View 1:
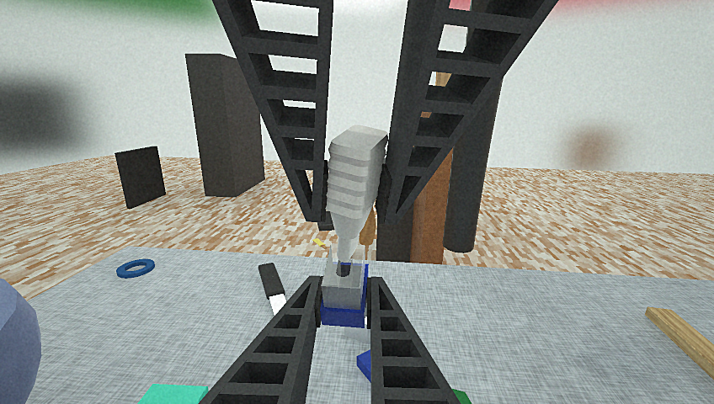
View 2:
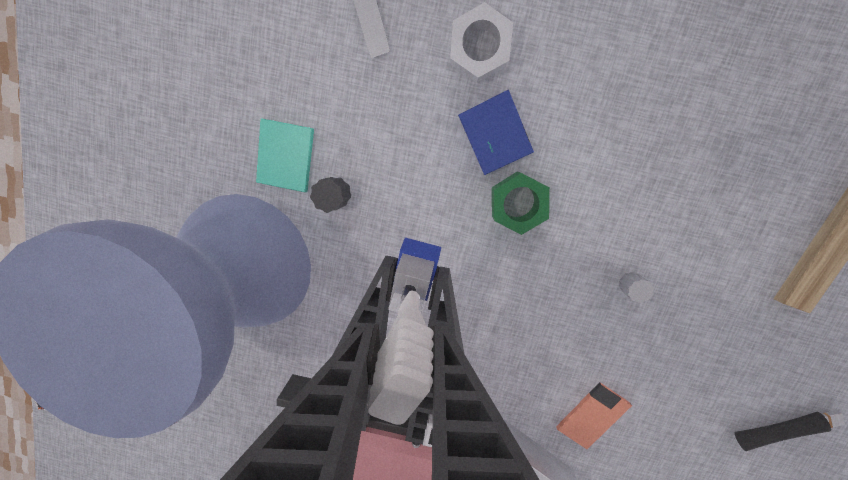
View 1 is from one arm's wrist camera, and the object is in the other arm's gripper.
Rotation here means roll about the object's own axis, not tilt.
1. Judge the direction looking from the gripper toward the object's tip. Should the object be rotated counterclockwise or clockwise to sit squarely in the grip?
counterclockwise
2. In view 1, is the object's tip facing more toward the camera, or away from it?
away
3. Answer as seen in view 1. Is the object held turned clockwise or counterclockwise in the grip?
clockwise
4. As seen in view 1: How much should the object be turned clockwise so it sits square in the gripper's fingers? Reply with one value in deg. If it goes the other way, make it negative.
-27
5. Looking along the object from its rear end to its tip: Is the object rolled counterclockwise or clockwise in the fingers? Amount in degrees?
clockwise, 27°
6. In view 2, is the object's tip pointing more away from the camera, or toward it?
away
